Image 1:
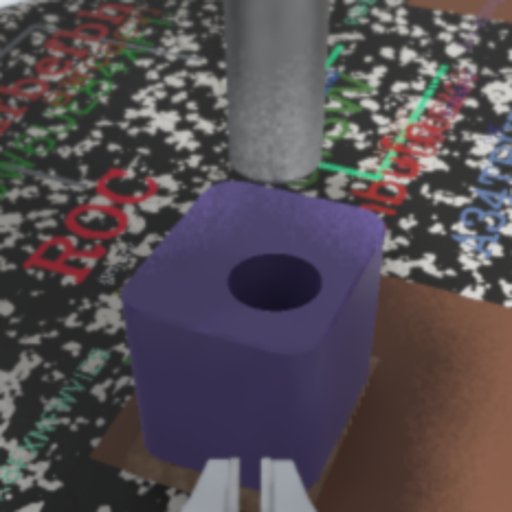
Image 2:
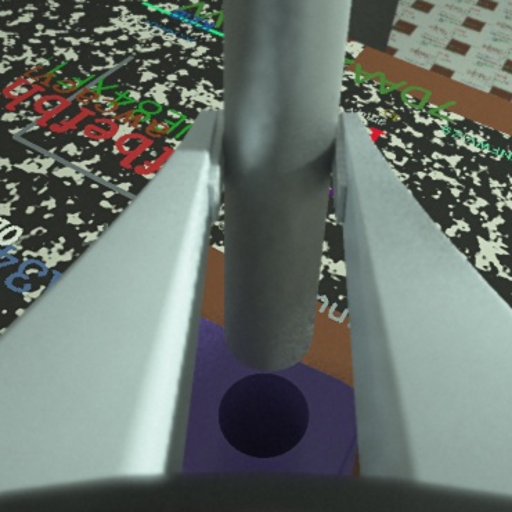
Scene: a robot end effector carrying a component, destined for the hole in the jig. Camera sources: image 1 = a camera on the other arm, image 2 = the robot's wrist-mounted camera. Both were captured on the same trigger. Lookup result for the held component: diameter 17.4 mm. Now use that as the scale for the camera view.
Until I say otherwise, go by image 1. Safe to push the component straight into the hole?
Yes. It's lined up and straight, so push it straight in.
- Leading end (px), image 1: [275, 163]
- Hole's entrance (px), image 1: [274, 281]
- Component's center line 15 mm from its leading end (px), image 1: [275, 84]
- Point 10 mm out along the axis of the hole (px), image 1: [275, 241]
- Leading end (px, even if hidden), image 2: [268, 336]
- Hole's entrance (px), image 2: [263, 413]
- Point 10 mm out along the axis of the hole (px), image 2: [265, 387]
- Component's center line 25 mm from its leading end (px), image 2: [273, 248]
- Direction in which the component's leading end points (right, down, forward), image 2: [-0.06, 0.81, 0.58]
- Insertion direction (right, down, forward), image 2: [-0.06, 0.81, 0.58]
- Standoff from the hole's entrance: 27 mm
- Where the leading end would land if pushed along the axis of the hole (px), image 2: [263, 413]
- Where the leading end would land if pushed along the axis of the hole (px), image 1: [274, 281]
